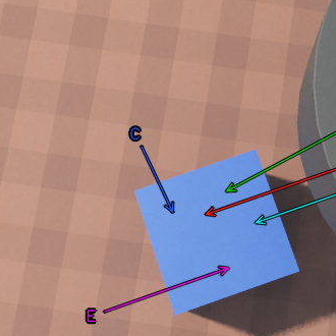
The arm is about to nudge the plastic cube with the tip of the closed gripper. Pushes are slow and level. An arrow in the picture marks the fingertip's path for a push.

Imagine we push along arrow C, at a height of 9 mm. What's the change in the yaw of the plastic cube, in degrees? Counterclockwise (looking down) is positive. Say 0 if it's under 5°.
9
